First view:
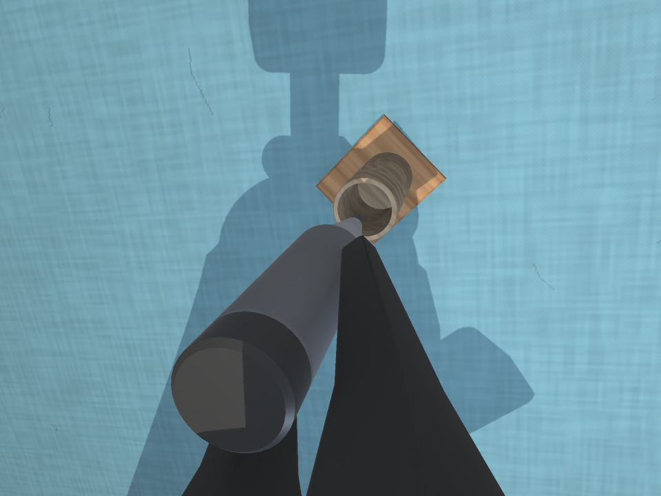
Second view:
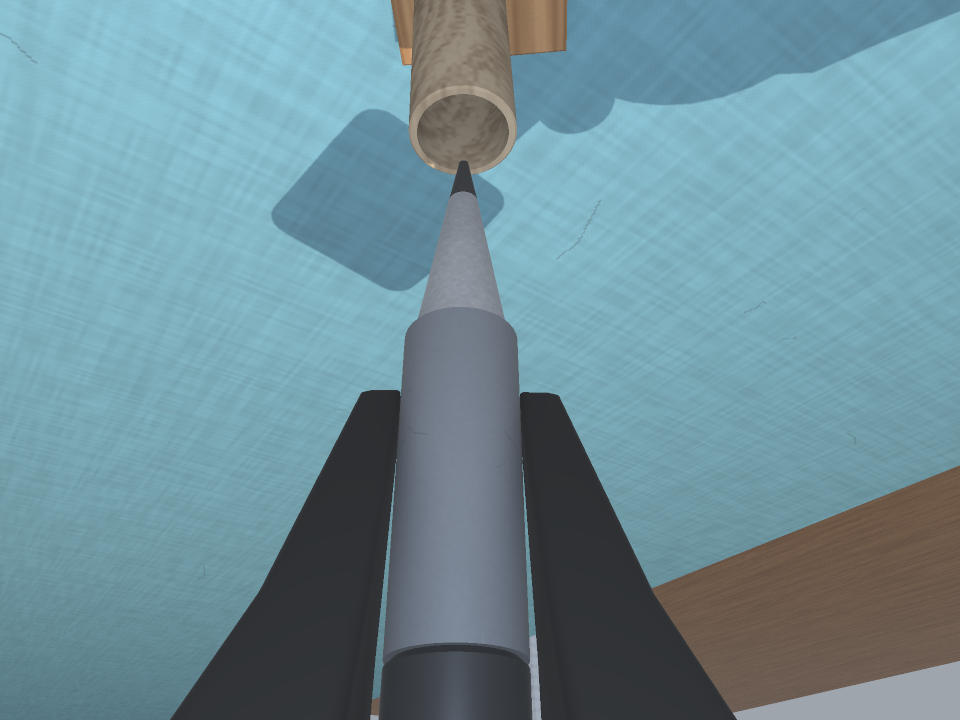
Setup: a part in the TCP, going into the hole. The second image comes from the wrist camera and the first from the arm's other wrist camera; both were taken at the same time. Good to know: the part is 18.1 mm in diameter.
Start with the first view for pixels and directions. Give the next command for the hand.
It's lined up and straight, so guide it straight in.
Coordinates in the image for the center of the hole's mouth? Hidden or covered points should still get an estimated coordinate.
(364, 210)
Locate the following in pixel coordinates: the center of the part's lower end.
(359, 217)
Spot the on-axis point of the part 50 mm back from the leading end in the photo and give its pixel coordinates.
(321, 270)
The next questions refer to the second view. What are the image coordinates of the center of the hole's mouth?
(463, 134)
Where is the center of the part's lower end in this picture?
(463, 164)
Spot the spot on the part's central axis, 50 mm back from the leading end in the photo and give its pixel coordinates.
(460, 378)
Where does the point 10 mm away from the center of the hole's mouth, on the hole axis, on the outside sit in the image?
(463, 167)
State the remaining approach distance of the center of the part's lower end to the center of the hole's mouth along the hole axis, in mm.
9 mm
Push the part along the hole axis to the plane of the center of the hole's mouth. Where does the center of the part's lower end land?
(463, 134)
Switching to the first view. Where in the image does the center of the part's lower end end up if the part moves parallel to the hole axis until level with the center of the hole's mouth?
(364, 210)
